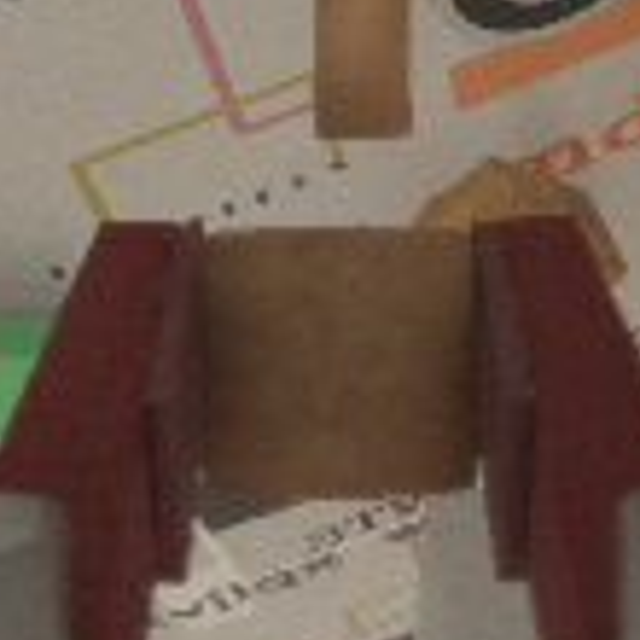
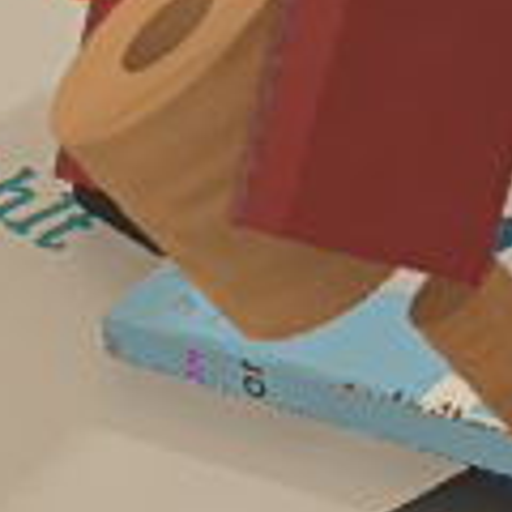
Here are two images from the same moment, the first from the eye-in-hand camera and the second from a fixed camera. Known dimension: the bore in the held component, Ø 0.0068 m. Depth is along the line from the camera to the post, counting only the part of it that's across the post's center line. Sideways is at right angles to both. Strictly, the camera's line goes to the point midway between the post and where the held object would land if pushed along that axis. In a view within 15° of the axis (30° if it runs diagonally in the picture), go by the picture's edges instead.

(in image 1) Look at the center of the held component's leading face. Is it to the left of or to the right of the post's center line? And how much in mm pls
left, 1.7 mm
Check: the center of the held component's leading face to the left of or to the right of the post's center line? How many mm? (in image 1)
left, 1.7 mm
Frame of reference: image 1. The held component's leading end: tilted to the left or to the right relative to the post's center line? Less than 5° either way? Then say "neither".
neither
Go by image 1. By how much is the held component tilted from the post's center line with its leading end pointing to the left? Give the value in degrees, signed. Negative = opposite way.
0
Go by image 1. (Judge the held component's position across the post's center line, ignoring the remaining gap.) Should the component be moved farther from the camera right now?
No
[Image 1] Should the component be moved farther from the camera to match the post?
No
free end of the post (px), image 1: (362, 134)
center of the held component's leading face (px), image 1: (338, 234)
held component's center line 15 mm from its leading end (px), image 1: (340, 463)
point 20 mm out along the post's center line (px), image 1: (366, 443)
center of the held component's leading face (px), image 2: (351, 230)
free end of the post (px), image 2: (450, 286)
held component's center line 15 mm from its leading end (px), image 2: (185, 47)
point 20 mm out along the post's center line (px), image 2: (233, 44)
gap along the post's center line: 6.4 mm
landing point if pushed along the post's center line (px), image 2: (418, 304)
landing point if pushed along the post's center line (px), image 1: (337, 138)
